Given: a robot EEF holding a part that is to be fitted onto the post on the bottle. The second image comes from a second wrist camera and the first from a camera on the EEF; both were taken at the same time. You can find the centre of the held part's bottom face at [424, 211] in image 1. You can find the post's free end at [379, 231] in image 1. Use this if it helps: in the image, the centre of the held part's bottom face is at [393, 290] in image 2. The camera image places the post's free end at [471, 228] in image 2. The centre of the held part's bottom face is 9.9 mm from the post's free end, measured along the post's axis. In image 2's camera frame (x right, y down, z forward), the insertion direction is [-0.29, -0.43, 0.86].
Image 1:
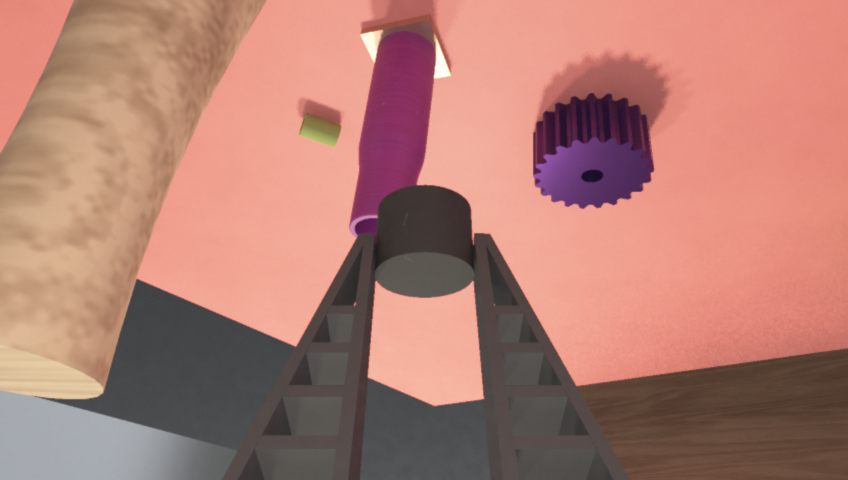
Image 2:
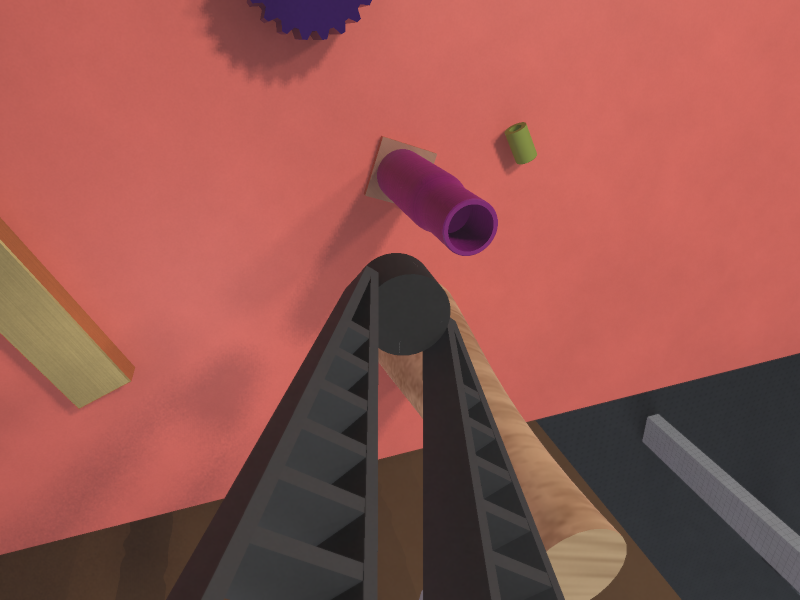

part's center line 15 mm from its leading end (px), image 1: [424, 263]
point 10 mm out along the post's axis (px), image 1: [375, 260]
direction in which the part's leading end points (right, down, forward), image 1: [0.00, -0.86, 0.51]
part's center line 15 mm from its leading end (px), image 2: [404, 310]
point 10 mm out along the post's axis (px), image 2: [484, 238]
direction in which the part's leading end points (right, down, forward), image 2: [-0.22, -0.38, 0.90]
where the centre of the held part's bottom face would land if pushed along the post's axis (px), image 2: [384, 277]
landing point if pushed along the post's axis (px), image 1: [427, 180]

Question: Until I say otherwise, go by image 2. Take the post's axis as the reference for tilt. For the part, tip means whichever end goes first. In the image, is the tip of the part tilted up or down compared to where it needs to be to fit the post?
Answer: down

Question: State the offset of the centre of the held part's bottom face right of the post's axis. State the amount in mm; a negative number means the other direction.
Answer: -29

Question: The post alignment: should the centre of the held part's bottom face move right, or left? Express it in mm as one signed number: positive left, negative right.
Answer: -29

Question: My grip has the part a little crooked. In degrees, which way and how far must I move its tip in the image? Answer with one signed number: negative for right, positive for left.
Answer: 4°

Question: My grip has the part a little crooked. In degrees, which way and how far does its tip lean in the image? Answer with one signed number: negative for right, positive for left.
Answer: -4°

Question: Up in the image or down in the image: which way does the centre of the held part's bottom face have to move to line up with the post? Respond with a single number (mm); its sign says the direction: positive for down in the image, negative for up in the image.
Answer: -14

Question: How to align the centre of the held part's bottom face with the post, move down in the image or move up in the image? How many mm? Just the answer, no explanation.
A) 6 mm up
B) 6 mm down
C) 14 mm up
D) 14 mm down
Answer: C
